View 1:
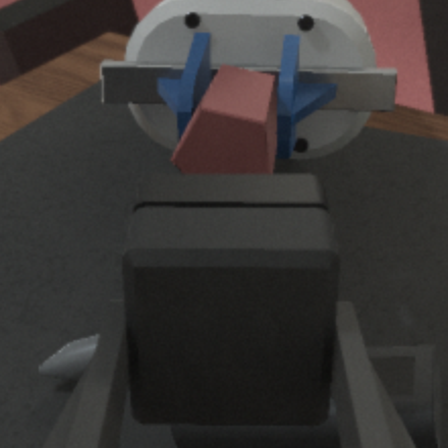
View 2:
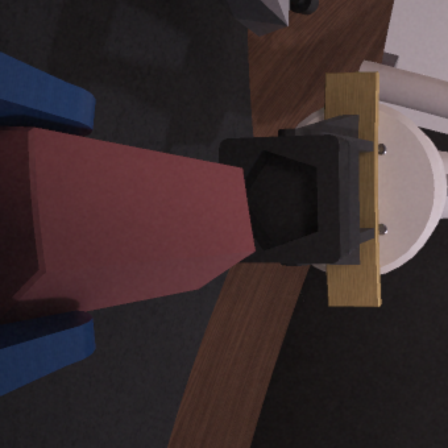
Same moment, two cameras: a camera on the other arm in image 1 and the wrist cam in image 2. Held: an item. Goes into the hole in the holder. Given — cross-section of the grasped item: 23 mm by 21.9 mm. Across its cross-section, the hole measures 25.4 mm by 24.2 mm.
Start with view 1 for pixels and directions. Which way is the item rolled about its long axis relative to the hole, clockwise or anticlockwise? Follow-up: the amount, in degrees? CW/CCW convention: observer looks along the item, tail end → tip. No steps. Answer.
Anticlockwise, 11 deg
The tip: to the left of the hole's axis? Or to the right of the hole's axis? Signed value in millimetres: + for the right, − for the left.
-1.7
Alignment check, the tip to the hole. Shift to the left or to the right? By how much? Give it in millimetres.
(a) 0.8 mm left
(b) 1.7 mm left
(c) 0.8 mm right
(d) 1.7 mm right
d
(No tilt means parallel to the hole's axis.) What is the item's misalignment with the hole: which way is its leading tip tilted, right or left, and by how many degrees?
Left, 5 degrees
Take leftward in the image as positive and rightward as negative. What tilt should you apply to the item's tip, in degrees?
-5°
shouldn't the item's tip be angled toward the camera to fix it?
no
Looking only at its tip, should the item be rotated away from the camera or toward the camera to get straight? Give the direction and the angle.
Away from the camera, 6°
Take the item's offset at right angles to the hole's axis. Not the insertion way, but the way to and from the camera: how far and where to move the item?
1.0 mm farther from the camera
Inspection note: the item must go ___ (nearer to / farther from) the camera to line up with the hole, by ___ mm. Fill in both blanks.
Farther from, 1.0 mm
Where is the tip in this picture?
(223, 156)
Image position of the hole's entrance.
(231, 257)
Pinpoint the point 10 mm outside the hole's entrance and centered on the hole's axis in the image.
(231, 230)
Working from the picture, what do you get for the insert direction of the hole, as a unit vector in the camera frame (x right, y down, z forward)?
[-0.01, 0.46, -0.89]
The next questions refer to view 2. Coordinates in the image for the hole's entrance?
(276, 200)
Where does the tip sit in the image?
(204, 220)
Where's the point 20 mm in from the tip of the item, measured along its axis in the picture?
(132, 220)
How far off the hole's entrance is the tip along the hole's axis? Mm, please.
41.2 mm
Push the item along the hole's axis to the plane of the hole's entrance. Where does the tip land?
(280, 207)
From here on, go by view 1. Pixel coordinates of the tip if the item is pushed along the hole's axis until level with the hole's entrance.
(221, 252)
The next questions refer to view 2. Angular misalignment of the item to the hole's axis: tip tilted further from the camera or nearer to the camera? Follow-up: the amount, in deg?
Nearer, 6 deg
